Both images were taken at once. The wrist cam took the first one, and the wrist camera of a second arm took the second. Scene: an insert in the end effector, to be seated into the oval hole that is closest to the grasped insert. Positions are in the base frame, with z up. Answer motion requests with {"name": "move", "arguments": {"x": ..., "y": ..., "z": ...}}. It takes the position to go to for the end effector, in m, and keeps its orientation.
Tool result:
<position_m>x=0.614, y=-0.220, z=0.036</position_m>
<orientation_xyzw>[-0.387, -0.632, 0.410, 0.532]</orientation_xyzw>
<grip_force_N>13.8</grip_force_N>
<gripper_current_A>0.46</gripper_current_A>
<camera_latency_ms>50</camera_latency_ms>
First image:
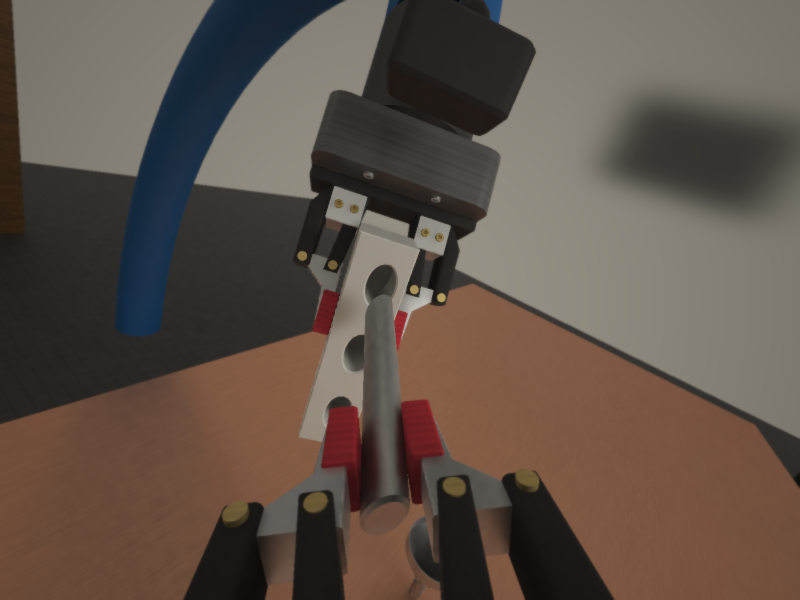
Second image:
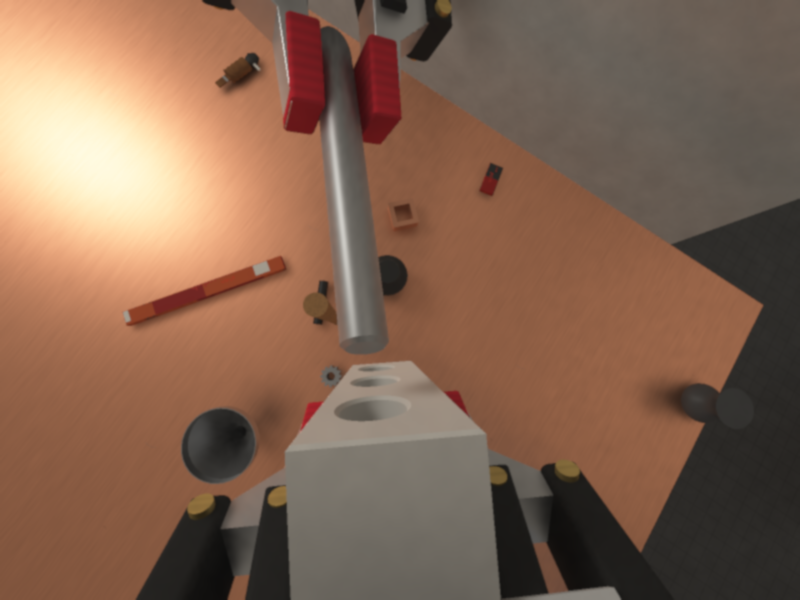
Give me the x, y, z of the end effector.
x=0.614, y=-0.220, z=0.036

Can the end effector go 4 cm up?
{"name": "move", "arguments": {"x": 0.614, "y": -0.220, "z": 0.076}}
